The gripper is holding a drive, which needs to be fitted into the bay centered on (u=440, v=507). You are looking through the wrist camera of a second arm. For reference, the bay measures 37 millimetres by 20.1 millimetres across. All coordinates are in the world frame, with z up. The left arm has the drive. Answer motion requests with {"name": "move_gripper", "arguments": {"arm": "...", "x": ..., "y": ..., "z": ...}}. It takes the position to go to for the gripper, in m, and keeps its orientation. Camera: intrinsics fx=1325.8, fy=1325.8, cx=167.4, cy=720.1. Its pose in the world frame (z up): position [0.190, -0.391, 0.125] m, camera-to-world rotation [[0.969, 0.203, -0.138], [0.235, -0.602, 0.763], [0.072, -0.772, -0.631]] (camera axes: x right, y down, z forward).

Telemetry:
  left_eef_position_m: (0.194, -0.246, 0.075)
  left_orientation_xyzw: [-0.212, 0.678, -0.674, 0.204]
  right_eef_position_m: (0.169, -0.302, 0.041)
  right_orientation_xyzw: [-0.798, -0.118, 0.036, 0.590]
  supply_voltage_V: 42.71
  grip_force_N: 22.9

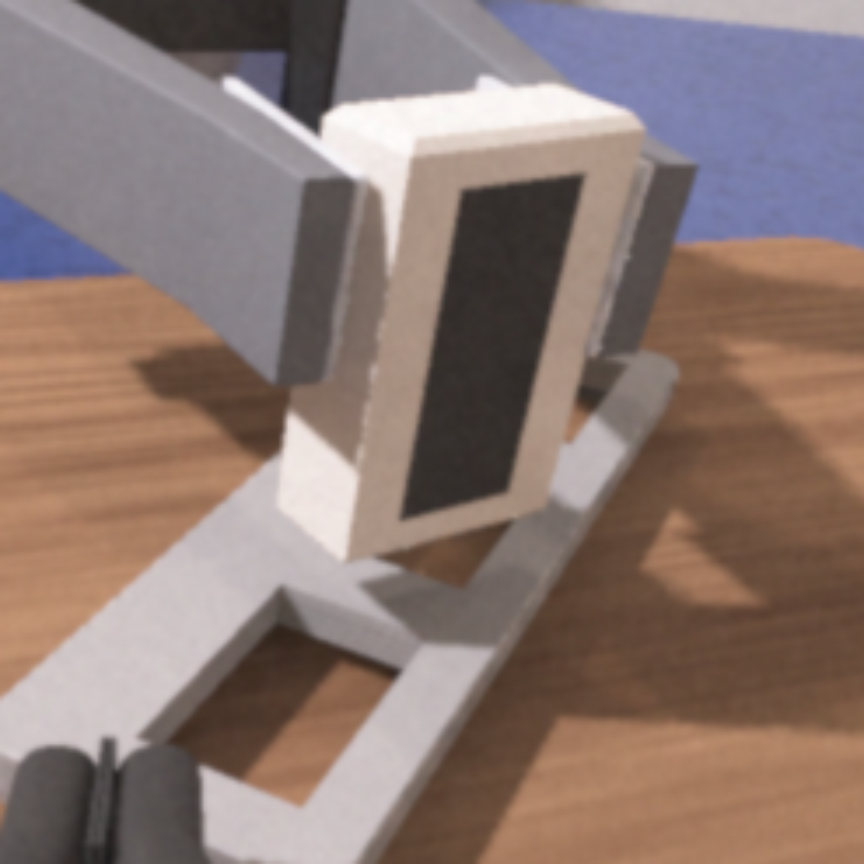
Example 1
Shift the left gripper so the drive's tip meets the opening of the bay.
{"name": "move_gripper", "arguments": {"arm": "left", "x": 0.198, "y": -0.225, "z": 0.065}}
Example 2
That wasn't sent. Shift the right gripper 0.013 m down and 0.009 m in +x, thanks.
{"name": "move_gripper", "arguments": {"arm": "right", "x": 0.178, "y": -0.302, "z": 0.028}}
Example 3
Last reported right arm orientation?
[-0.798, -0.118, 0.036, 0.590]
